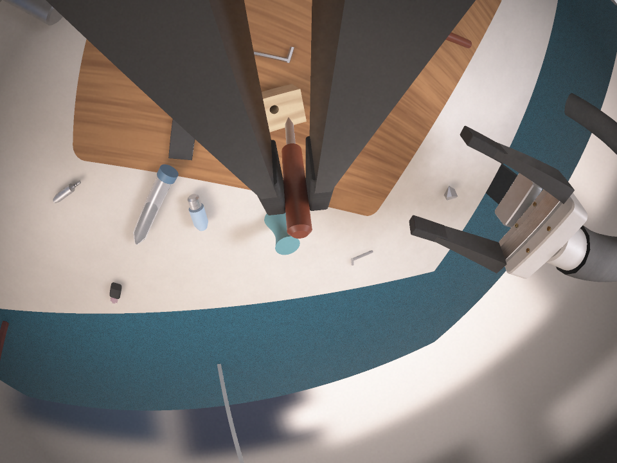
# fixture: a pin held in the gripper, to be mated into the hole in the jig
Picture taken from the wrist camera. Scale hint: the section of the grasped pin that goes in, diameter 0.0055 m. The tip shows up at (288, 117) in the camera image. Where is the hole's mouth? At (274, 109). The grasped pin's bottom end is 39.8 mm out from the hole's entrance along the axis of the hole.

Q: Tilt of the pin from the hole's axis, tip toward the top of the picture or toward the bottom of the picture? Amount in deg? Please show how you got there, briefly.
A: Tip at (288, 117)
50 mm back along its center line: (293, 173)
If it were straight, that would be at (313, 146)
The difference has a component of 27.0 px toward the bottom of the picture
At about 1.74 px/mm, that's 27.0 / 1.74 = 15.5 mm
Its back end leans asin(15.5 / 50) = 18° that way, so its tip points toward the top of the picture
Answer: Up, 18°
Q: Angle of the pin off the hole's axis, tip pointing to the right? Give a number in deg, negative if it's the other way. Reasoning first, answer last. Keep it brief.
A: Tip at (288, 117)
50 mm back along its center line: (293, 173)
If it were straight, that would be at (313, 146)
The difference has a component of 18.6 px to the left
At about 1.91 px/mm, that's 18.6 / 1.91 = 9.7 mm
Its back end leans asin(9.7 / 50) = 11° that way, so its tip points to the right
Answer: 11
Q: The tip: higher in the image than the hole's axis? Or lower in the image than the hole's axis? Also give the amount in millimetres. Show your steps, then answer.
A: Tip at (288, 117), hole at (274, 109)
Gap along the axis ≈ 39.8 mm
Pushed straight in, it lands at (276, 104)
Its miss has a component of 5.1 px toward the top of the picture
Scale that way ≈ 1.17 px/mm
Offset = 5.1 / 1.17 = 4.4 mm
Answer: Higher, 4.4 mm
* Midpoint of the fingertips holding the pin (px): (295, 194)
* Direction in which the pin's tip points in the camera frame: [-0.11, -0.88, 0.47]
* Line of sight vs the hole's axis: 19°
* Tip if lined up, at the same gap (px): (286, 124)
